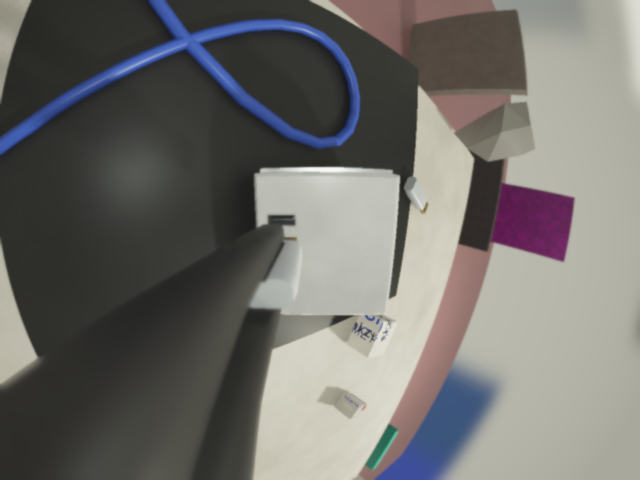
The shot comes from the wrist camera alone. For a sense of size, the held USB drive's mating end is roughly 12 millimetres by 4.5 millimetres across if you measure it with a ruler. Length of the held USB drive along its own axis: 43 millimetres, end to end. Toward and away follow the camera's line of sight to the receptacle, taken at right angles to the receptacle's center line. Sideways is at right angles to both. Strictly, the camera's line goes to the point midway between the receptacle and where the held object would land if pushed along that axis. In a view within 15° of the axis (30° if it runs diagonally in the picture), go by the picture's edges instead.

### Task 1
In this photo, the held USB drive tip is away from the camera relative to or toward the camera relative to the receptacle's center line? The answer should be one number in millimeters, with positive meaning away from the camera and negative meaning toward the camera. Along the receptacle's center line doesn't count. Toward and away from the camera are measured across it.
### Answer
5.9
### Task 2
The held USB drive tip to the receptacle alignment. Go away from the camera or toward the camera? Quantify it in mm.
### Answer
toward, 5.9 mm
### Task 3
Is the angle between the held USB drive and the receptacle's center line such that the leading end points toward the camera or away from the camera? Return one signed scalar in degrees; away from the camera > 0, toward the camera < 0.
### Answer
-1
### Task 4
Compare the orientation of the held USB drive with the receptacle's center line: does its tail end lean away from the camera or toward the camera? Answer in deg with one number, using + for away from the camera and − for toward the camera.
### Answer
1
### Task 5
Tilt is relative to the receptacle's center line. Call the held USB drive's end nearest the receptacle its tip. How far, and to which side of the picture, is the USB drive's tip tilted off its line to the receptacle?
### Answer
2° to the left
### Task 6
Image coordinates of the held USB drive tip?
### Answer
(283,241)
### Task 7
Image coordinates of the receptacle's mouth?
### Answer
(281,220)
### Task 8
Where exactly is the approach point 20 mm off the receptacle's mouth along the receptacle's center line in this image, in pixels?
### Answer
(273,232)
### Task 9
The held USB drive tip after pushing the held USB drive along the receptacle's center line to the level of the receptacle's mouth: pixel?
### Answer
(286,236)
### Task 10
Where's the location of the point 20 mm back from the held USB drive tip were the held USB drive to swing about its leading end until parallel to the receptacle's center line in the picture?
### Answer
(276,258)
